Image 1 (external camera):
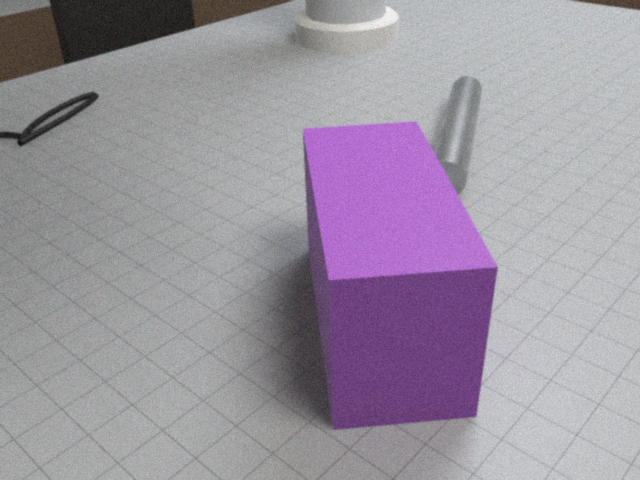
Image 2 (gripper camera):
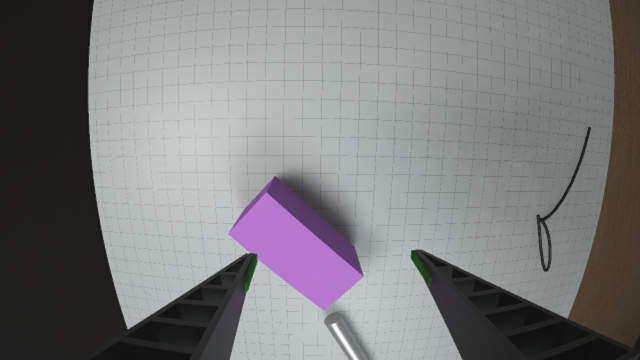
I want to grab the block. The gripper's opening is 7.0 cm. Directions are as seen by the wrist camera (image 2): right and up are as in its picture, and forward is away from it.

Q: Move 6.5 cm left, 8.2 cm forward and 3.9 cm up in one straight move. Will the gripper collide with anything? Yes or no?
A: No
